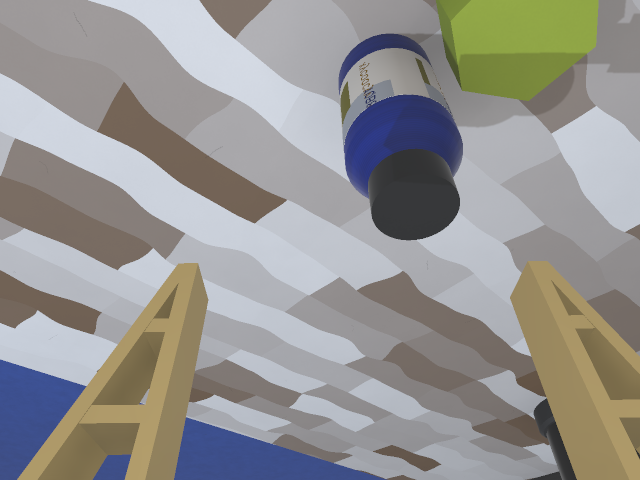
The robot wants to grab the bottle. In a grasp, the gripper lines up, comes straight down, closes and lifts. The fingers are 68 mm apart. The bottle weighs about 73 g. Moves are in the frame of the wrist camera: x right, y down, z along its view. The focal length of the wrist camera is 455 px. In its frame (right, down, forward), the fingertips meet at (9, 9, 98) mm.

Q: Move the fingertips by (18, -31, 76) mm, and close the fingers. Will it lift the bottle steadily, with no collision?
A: Yes

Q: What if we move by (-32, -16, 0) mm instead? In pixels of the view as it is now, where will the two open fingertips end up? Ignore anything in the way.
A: (56, 209) and (372, 207)

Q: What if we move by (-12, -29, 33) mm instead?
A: (190, 169) and (426, 167)

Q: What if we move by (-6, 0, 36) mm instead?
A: (213, 270) and (443, 269)

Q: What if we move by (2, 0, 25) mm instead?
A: (232, 273) and (484, 272)

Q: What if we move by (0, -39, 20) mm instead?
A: (223, 125) and (484, 124)

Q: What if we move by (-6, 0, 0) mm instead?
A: (173, 282) and (489, 280)

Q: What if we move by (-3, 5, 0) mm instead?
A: (189, 304) and (504, 301)
